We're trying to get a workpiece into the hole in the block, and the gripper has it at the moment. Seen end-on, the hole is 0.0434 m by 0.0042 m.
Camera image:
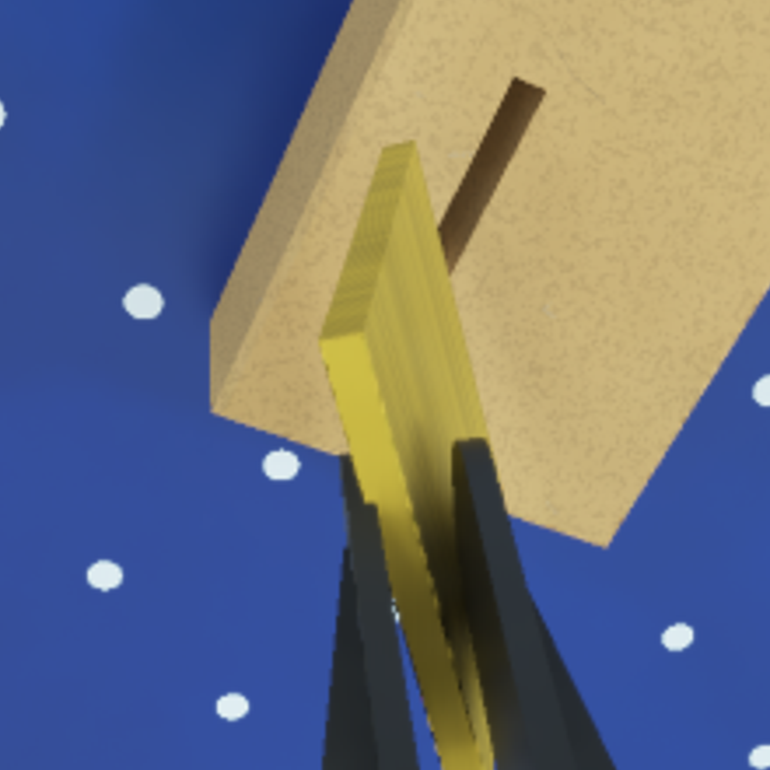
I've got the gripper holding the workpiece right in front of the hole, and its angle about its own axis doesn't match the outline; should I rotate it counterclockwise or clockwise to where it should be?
Rotate it 39.4° clockwise.
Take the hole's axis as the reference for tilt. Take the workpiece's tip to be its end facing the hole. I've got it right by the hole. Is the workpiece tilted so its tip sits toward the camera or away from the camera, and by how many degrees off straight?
Tip away from the camera, 9.0°
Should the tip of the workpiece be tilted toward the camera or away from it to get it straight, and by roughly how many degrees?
Toward the camera, 9.0°
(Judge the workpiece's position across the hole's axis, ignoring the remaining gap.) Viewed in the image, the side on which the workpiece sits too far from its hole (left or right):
Left
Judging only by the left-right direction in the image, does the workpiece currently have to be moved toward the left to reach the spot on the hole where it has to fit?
No
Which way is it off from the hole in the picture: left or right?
Left
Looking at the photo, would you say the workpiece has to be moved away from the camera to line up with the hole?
No
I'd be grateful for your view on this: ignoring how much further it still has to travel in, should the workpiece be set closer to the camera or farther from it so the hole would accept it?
closer
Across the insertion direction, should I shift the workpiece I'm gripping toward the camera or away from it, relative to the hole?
I should shift it toward the camera.
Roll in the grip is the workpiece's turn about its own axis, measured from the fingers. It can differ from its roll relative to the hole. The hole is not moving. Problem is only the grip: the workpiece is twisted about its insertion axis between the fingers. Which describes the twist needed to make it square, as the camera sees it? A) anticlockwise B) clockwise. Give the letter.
B
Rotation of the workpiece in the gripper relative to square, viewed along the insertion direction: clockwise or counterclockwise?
Counterclockwise
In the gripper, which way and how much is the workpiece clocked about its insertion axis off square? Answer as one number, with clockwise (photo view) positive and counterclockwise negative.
-9.6°
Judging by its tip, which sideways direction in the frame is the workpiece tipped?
Right
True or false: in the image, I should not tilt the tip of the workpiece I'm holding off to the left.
False
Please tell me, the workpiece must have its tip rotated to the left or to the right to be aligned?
To the left.
